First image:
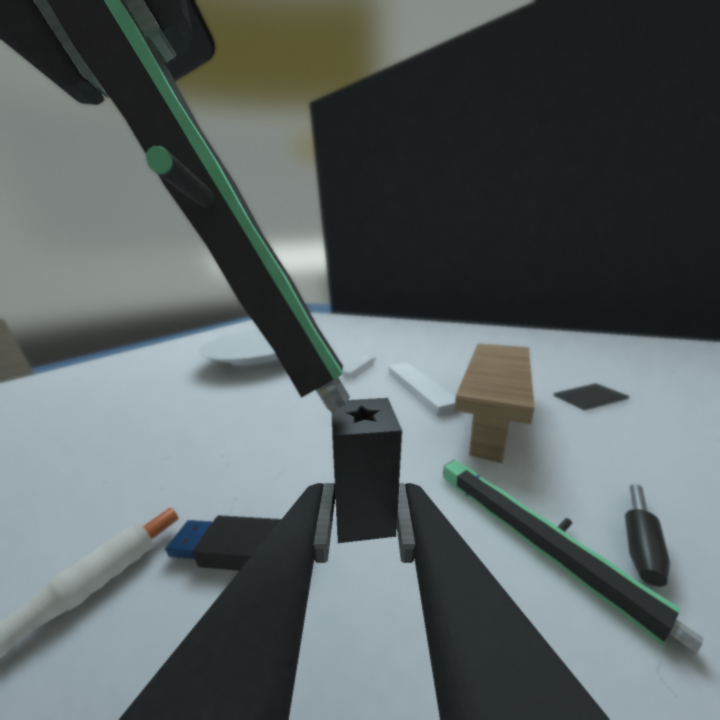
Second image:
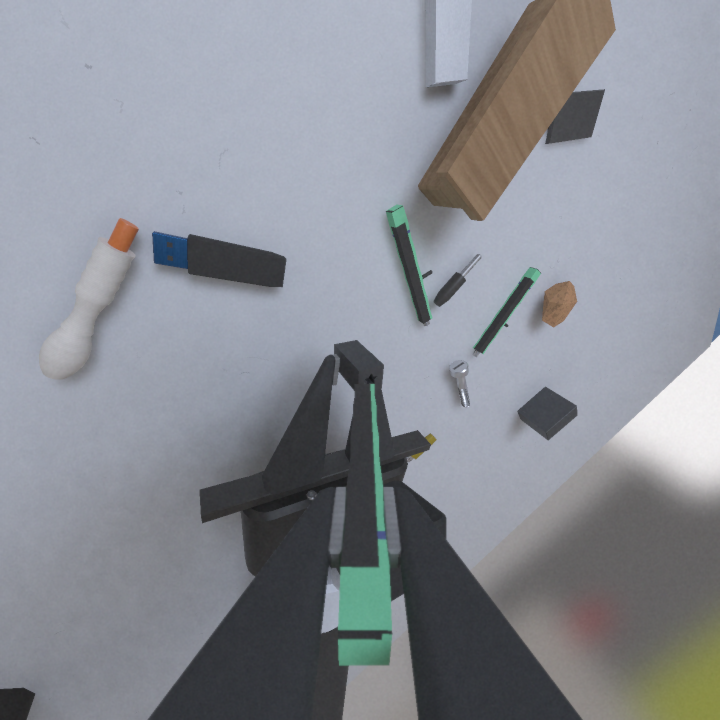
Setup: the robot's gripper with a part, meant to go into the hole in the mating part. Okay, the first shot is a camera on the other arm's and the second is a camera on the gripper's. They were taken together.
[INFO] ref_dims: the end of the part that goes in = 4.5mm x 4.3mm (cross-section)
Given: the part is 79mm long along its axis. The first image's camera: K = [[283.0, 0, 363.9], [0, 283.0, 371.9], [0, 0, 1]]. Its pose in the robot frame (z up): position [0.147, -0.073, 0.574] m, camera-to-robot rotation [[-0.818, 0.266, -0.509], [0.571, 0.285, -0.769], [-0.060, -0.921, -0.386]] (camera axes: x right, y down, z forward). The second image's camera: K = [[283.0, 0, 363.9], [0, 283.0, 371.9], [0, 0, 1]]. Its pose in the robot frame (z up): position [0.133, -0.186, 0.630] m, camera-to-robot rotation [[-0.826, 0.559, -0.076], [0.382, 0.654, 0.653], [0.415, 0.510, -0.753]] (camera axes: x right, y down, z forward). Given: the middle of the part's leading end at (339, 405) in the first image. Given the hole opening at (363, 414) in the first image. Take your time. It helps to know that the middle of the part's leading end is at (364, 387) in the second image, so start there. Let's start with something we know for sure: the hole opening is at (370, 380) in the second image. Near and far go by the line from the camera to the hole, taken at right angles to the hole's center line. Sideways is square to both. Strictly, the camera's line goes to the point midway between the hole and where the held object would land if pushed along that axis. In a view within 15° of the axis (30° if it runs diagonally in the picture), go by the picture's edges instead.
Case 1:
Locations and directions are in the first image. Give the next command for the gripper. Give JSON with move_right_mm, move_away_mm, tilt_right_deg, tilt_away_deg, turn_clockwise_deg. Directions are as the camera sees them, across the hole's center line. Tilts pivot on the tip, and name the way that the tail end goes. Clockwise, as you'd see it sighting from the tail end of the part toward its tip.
{"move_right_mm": 4.1, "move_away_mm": 1.1, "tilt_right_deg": 29, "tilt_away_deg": -10, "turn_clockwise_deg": -1}
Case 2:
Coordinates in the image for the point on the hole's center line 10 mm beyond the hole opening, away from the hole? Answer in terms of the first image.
(363, 360)
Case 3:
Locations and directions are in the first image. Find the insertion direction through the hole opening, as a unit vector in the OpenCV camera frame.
[0.00, 0.93, 0.38]
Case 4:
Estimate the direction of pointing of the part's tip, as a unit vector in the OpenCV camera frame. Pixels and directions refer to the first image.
[0.49, 0.85, 0.21]
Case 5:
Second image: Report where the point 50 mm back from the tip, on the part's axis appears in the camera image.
(364, 483)
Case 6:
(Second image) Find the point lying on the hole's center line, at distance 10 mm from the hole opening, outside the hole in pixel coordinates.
(384, 394)
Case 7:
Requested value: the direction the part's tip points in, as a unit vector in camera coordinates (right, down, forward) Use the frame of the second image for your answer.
[0.00, -0.37, 0.93]
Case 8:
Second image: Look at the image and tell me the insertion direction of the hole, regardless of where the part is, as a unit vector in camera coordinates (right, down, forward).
[-0.47, -0.49, 0.73]
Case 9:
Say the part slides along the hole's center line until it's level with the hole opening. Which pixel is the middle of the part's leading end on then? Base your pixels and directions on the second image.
(361, 384)
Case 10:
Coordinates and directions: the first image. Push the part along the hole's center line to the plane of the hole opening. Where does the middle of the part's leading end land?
(339, 418)
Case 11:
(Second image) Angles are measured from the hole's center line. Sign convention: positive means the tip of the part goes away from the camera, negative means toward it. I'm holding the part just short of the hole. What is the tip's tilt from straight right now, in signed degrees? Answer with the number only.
26
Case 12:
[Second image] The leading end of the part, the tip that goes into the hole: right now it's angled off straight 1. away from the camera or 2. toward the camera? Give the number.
1
